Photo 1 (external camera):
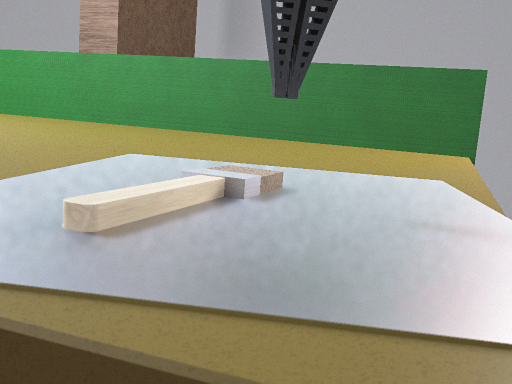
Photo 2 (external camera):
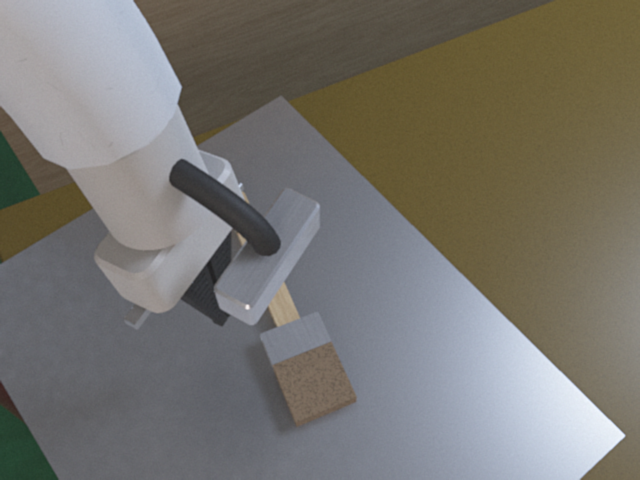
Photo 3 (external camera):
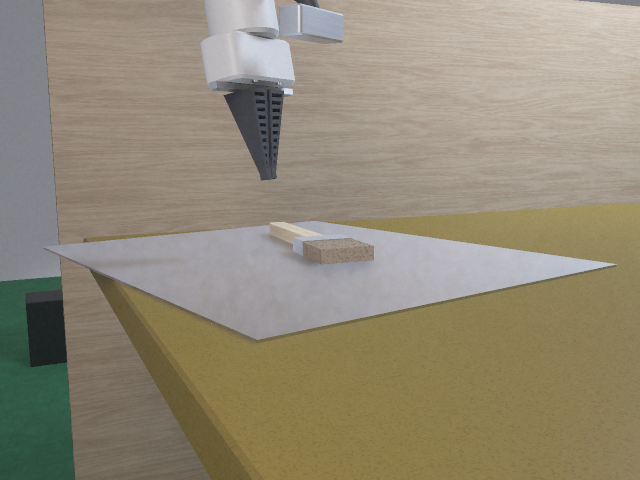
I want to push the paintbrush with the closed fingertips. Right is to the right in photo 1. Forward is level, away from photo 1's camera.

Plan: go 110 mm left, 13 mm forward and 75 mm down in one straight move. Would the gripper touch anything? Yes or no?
Yes
